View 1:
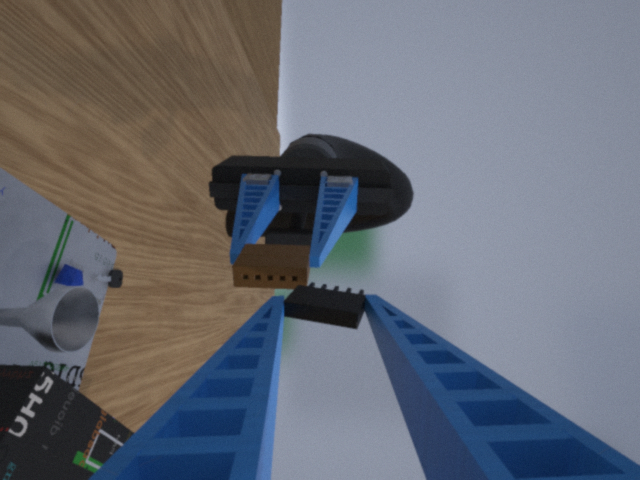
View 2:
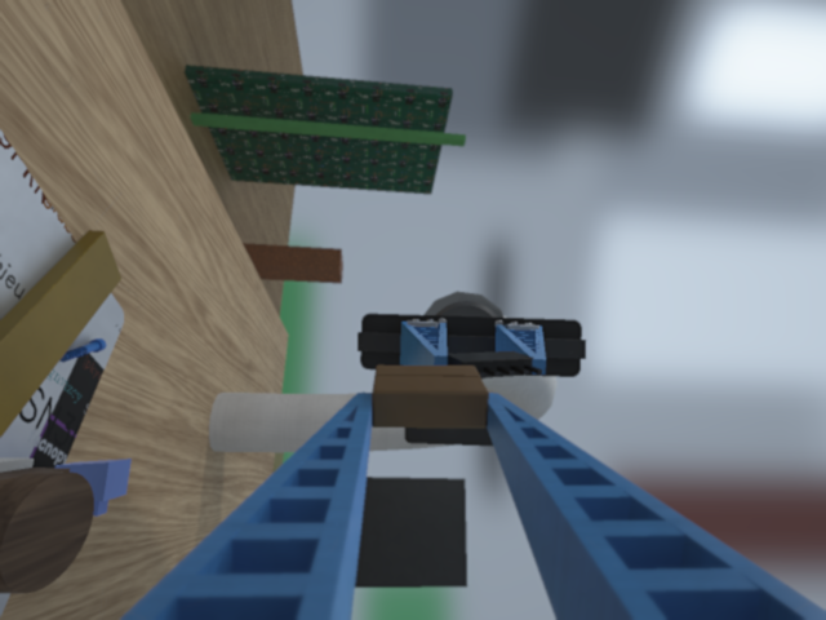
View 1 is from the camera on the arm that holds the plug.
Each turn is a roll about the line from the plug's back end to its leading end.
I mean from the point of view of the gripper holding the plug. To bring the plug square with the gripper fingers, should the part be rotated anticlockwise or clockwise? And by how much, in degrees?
2° anticlockwise
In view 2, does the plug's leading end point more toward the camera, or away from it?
Toward
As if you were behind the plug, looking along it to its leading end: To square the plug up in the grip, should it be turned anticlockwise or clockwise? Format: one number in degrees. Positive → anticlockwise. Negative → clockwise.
2
